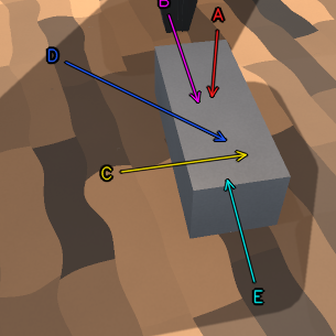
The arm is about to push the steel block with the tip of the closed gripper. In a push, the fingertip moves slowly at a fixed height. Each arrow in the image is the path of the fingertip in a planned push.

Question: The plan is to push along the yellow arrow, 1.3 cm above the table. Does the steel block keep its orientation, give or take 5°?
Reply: No.

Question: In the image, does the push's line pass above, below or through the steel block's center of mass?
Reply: Below it

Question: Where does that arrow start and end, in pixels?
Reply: From (121, 171) to (245, 154)
